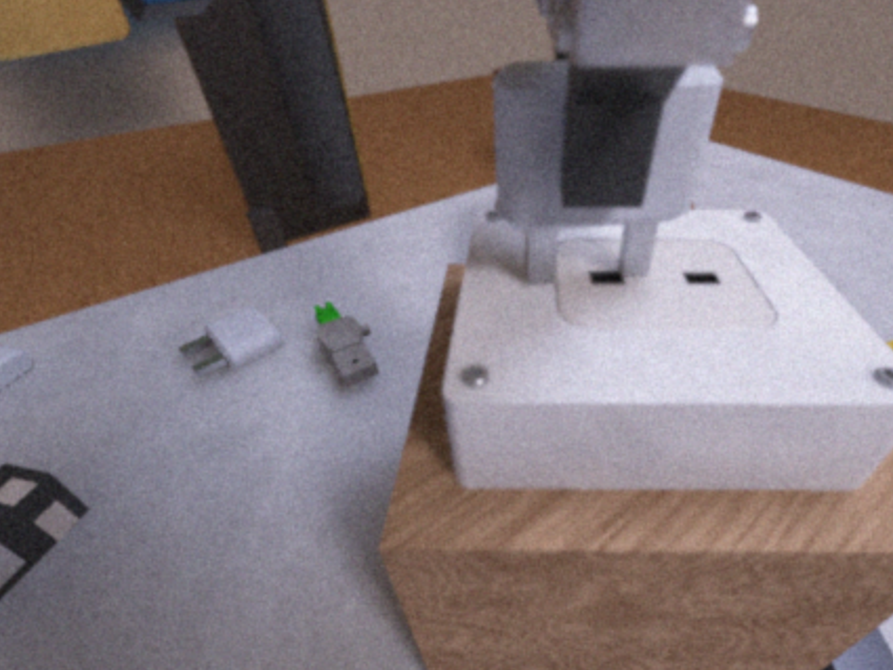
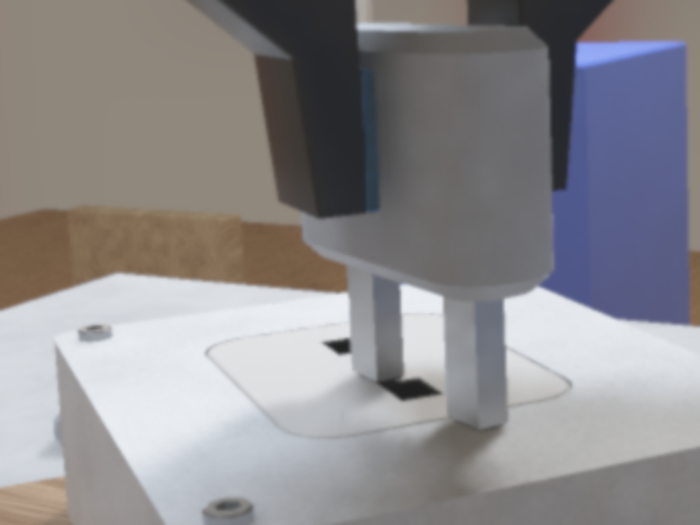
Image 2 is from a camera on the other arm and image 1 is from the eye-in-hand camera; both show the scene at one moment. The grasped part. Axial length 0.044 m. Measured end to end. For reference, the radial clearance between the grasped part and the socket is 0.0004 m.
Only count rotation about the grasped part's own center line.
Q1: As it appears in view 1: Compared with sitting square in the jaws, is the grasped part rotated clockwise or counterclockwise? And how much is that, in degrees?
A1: Counterclockwise, 8°

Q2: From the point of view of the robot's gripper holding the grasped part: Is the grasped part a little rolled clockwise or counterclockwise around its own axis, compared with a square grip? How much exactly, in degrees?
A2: Counterclockwise, 8°
